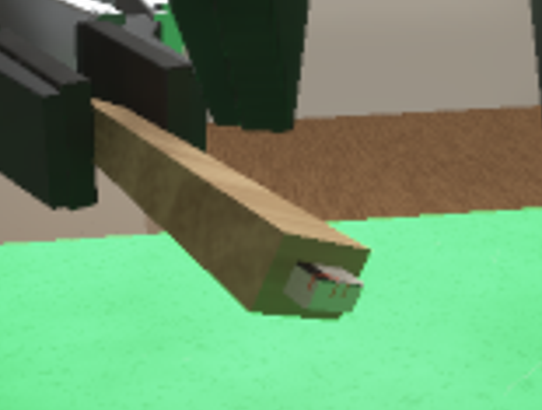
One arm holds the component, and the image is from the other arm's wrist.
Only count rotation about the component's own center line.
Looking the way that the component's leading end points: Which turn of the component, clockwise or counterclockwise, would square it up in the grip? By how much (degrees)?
Clockwise, 24°
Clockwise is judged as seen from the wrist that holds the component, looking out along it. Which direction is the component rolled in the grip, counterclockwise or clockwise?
Counterclockwise
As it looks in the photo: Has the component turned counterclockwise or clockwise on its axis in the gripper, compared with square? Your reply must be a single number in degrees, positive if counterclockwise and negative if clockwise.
-24
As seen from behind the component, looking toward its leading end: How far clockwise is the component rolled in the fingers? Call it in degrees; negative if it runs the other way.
-24
